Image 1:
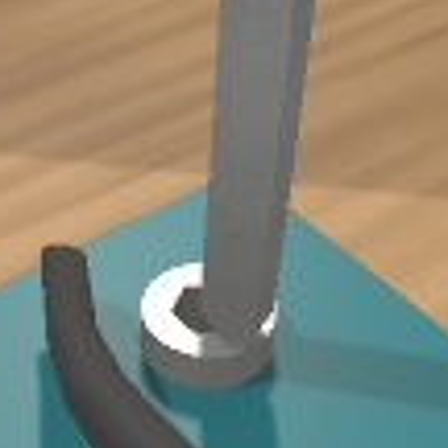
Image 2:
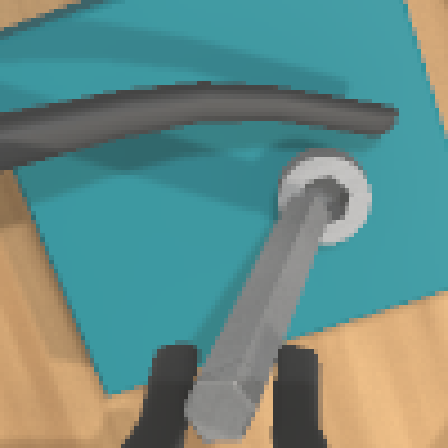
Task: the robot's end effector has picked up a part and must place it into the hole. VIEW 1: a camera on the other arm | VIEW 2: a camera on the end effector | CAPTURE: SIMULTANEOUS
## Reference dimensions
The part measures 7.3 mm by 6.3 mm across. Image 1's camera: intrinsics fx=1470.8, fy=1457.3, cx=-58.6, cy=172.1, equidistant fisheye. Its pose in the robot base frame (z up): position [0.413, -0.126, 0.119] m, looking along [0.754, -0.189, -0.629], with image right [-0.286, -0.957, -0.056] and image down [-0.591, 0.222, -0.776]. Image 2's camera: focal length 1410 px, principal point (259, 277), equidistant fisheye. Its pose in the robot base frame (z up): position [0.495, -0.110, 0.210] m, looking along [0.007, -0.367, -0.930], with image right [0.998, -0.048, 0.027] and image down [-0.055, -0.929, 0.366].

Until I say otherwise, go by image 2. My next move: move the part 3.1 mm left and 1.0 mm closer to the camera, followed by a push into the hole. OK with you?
Not yet. That move goes the wrong way. Swing the part's back end 8 degrees right and 6 degrees farther from the camera, pivoting on its tip. Twist it 13 degrees counterclockwise, as seen from its back end. Move the part 3.1 mm right and 1.0 mm closer to the camera. Then slide it straight in.
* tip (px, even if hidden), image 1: (235, 311)
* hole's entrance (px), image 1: (209, 308)
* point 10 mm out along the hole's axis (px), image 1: (215, 234)
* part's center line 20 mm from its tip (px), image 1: (250, 181)
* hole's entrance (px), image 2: (324, 200)
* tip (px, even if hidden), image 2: (305, 214)
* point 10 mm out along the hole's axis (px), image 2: (329, 223)
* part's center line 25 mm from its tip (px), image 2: (284, 262)
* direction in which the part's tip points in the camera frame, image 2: [0.14, -0.29, 0.95]
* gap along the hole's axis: 1.8 mm
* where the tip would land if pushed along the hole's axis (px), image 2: (304, 211)
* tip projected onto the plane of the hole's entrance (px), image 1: (234, 324)
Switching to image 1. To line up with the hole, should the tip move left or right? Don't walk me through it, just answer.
left
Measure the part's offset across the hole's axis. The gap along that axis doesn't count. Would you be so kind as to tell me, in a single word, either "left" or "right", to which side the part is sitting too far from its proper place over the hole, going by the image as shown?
right
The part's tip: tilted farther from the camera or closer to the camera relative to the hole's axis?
farther
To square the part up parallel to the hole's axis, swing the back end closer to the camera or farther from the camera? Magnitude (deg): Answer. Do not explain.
11 degrees farther
